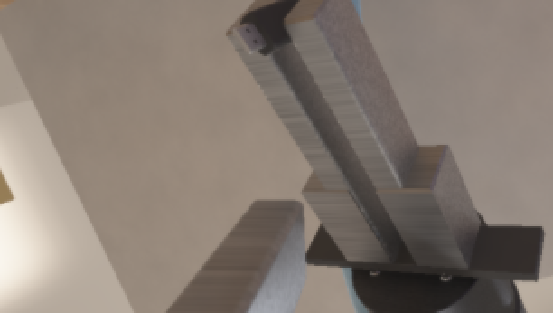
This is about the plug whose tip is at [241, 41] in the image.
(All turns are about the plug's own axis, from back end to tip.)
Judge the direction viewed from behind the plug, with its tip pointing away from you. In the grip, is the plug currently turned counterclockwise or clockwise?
clockwise
